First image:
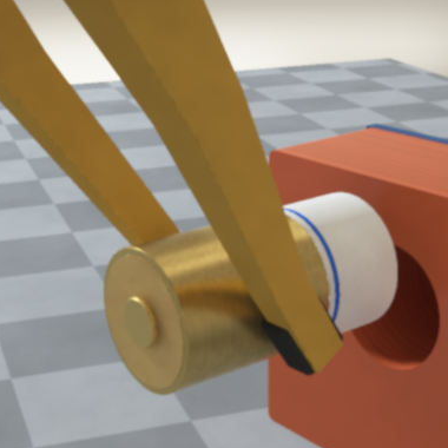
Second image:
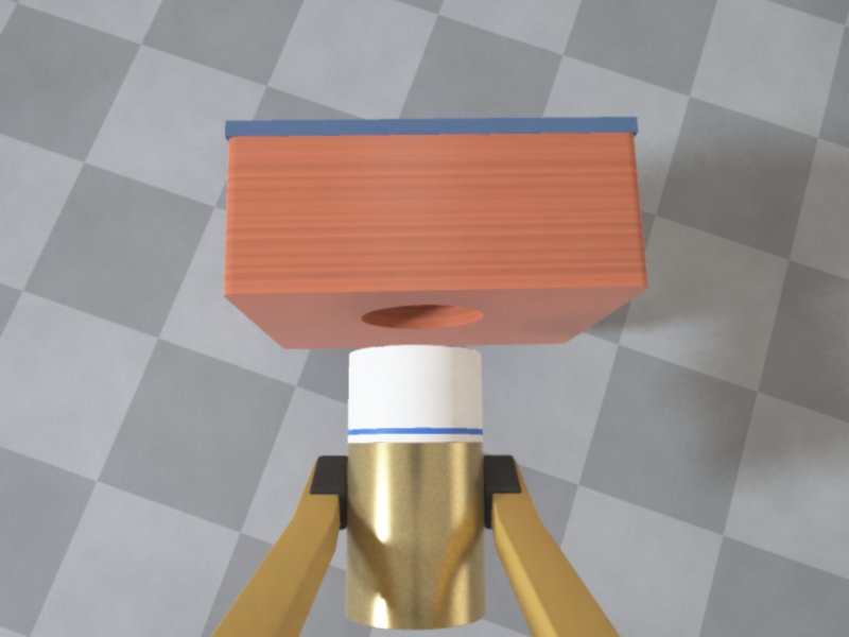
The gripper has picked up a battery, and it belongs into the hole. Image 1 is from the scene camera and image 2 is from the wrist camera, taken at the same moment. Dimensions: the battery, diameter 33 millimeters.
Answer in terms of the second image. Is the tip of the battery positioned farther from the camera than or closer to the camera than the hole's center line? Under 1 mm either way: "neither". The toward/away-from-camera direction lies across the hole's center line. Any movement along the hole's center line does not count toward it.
Closer
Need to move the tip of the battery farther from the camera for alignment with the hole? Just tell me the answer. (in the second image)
Yes
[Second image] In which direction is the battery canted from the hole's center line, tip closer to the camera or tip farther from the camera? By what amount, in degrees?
0 degrees
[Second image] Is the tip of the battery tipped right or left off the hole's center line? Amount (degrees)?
Right, 1 degree
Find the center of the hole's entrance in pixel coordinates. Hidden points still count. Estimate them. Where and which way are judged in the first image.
[388, 306]
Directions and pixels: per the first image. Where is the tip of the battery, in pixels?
[349, 258]
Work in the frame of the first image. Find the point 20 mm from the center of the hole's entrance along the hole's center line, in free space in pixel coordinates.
[332, 326]
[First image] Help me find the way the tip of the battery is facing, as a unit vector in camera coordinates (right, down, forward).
[0.80, -0.27, 0.53]
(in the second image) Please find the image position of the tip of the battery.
[415, 354]
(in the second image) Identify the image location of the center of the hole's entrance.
[422, 317]
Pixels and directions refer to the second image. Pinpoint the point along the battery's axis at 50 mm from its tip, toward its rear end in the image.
[415, 563]
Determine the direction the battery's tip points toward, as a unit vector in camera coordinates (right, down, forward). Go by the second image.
[0.00, -0.98, 0.19]
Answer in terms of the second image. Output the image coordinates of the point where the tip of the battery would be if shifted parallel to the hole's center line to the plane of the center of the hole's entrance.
[414, 306]
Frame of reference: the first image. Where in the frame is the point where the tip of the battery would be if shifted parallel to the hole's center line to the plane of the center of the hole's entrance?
[384, 247]
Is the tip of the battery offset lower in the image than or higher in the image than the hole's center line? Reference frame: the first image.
Higher
